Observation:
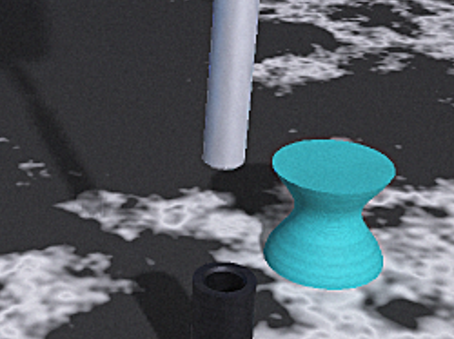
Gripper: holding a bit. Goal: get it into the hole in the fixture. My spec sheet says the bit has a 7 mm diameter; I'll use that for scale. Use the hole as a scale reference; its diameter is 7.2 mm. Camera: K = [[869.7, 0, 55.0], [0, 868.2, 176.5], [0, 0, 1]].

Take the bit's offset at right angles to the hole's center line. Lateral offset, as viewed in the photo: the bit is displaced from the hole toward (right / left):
Left
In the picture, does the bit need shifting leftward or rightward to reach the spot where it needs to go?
It needs shifting rightward.
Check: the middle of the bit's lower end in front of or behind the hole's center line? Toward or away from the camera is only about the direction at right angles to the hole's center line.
In front
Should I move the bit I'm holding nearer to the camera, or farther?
I should move it farther.
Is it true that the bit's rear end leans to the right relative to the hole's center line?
Yes
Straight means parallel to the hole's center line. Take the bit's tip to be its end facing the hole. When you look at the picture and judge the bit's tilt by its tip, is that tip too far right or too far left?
The tip is too far left.
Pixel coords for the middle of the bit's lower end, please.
(223, 162)
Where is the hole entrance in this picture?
(224, 279)
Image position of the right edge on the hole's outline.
(243, 280)
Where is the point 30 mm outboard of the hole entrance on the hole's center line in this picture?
(231, 136)
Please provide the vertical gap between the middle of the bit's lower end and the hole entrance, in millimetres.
26.8
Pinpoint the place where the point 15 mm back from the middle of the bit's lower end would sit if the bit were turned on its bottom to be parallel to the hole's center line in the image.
(227, 80)
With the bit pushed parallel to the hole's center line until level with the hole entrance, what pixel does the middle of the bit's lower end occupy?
(217, 291)
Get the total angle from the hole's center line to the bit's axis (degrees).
2
